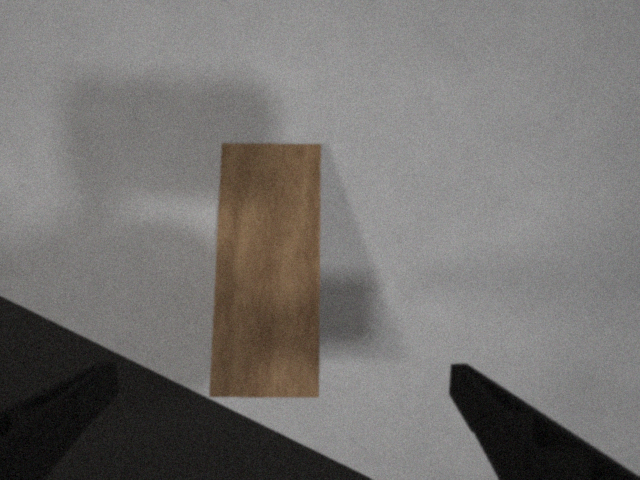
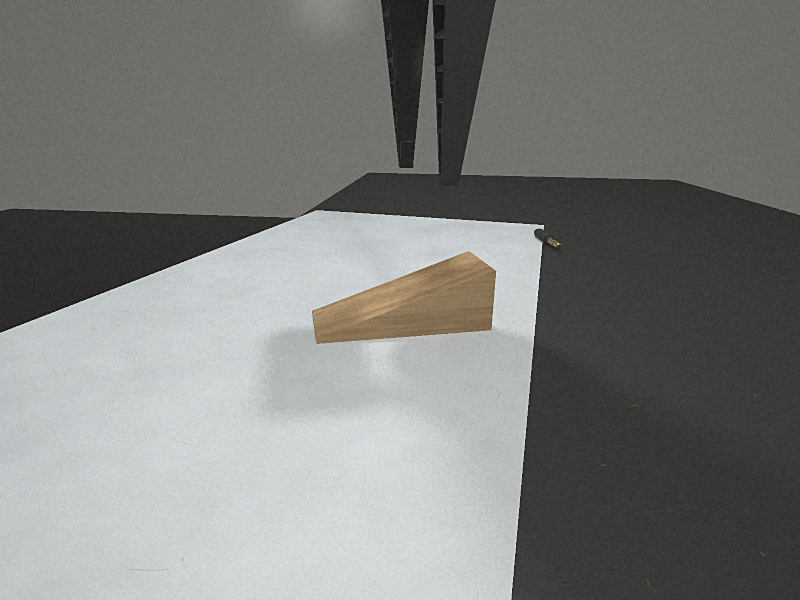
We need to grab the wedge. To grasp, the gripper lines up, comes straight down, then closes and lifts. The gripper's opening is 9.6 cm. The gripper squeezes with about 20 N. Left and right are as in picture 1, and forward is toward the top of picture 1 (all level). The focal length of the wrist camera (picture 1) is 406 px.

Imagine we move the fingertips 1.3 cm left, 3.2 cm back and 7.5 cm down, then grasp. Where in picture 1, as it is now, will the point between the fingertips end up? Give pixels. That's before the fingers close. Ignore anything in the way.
(270, 363)

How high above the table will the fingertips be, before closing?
1.8 cm

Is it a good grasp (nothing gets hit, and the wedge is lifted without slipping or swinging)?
Yes
